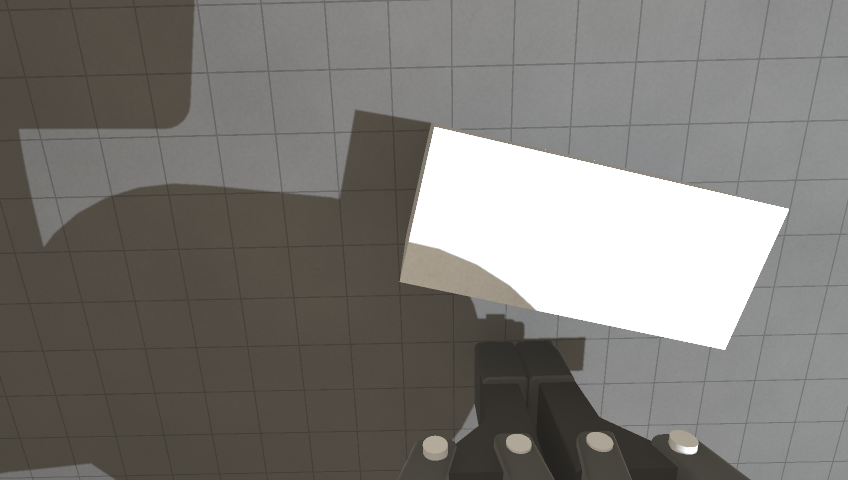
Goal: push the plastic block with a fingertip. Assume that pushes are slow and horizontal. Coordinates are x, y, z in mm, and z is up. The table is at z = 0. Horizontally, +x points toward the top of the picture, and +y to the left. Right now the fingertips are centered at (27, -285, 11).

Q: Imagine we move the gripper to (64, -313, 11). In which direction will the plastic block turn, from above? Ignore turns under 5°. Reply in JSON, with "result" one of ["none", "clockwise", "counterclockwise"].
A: {"result": "counterclockwise"}

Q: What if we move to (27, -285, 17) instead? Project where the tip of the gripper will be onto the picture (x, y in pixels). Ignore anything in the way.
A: (517, 386)
